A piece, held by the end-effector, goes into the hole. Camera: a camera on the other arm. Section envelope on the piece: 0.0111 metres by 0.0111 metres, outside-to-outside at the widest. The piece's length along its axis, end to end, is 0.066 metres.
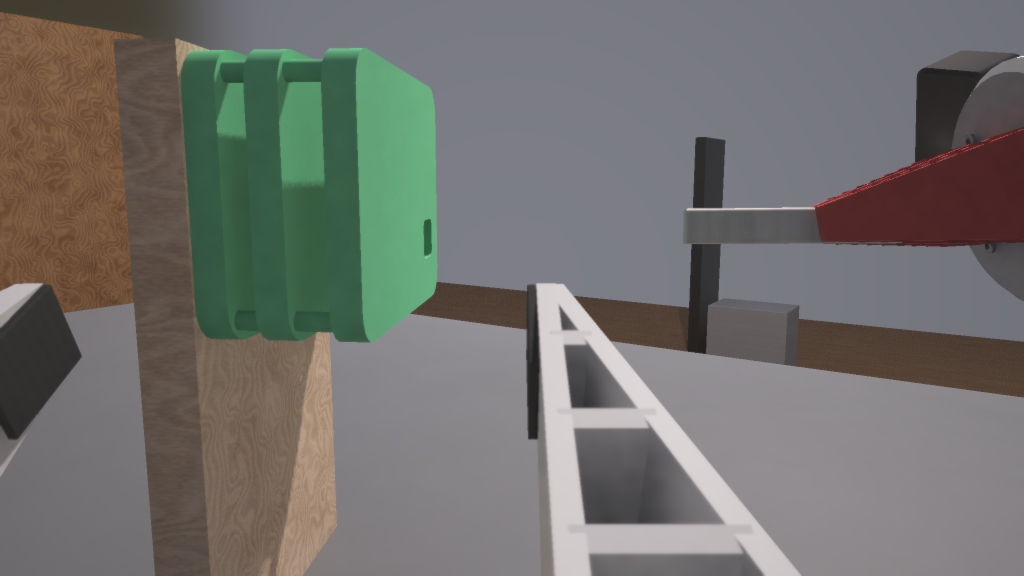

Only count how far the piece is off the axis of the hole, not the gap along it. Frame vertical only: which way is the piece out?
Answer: Toward the top

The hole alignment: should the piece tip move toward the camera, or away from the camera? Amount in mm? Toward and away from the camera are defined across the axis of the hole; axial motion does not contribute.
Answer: Toward, 2.2 mm

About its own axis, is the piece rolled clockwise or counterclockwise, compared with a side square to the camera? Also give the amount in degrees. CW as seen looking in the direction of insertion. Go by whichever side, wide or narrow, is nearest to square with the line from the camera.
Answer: Clockwise, 3°

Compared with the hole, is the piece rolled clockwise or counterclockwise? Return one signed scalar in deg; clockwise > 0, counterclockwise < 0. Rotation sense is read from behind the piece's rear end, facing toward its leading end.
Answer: +7
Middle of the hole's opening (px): [427, 238]
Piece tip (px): [684, 226]
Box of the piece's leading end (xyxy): [683, 208, 686, 244]
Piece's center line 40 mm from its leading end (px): [813, 225]
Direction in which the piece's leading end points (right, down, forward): [-0.99, 0.00, 0.14]
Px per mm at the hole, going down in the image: 3.0
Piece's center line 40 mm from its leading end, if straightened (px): [811, 227]
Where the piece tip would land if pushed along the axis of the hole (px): [429, 224]
